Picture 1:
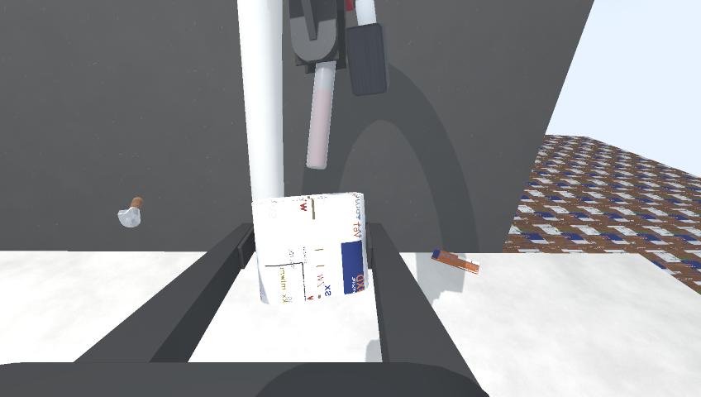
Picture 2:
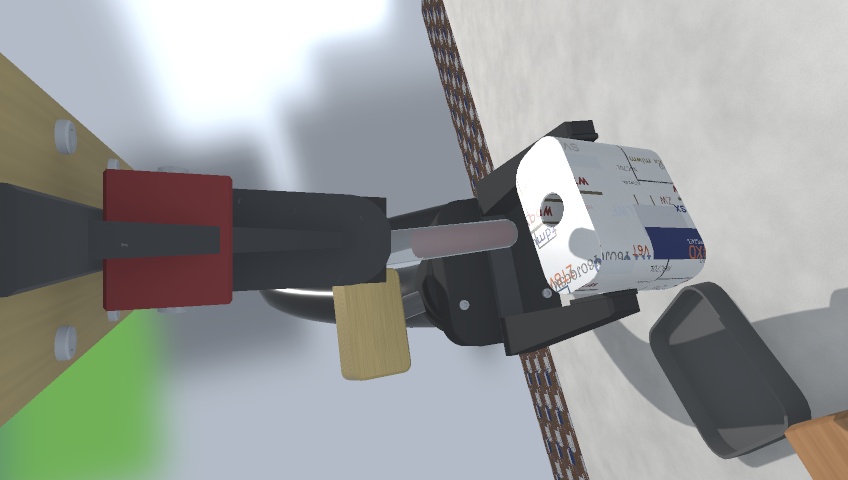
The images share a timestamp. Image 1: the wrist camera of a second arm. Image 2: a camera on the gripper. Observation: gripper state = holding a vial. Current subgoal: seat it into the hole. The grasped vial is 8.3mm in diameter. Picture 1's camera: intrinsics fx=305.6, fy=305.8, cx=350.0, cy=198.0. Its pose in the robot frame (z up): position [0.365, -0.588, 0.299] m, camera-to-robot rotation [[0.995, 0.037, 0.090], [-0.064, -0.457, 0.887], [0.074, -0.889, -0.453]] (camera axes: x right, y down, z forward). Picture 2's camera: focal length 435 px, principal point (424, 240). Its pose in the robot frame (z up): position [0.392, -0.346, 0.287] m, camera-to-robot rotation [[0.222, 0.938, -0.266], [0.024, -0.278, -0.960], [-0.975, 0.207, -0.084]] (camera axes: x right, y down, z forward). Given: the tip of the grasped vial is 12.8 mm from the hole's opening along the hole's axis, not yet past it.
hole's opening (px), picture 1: (306, 197)
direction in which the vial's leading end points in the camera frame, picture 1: [-0.09, 1.00, -0.04]
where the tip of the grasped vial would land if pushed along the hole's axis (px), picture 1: (318, 197)
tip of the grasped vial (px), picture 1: (316, 167)
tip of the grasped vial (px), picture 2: (508, 232)
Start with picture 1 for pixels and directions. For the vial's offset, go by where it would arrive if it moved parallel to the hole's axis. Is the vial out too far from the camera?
No
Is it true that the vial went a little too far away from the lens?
No
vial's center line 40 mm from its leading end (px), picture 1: (324, 74)
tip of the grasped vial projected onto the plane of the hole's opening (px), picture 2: (543, 233)
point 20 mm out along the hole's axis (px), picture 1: (302, 151)
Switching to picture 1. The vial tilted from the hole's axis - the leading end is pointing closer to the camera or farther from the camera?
closer
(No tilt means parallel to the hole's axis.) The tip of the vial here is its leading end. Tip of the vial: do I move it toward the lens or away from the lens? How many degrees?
Away from the lens, 7°
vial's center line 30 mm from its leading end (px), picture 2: (424, 243)
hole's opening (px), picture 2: (551, 209)
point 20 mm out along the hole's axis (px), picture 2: (494, 207)
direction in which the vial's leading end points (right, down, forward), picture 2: [0.83, -0.10, 0.56]
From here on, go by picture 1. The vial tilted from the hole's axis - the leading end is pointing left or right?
left
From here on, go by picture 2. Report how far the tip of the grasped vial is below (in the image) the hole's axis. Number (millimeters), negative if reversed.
7
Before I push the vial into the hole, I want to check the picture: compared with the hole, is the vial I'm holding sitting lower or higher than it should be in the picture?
lower
